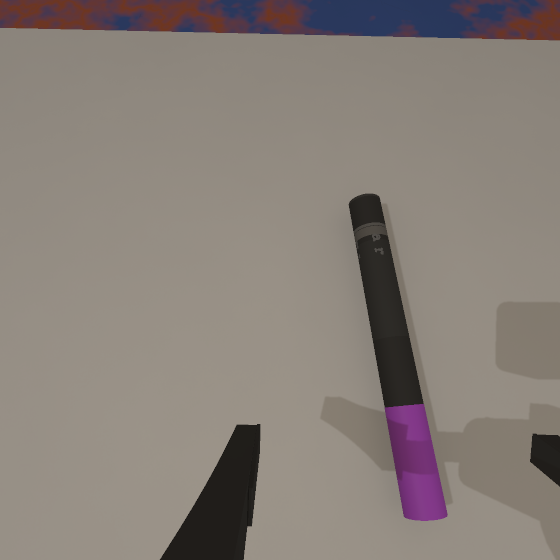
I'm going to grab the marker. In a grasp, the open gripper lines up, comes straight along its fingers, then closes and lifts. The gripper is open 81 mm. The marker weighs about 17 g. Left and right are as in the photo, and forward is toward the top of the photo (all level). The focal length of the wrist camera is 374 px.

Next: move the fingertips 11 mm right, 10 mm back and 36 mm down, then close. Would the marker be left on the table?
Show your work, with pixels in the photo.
Open fingertips: (291, 463) and (504, 470)
Their height above the table: 16 mm
Way in: clear.
The fingers overlap it by 2 mm from their tips.
They meet a corner or a slope.
That's too steep for friction to hold.
Answer: Yes.

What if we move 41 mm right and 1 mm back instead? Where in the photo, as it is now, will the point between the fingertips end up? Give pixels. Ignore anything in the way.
(530, 445)

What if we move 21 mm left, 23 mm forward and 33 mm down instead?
(314, 376)

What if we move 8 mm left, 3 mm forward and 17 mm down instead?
(355, 431)
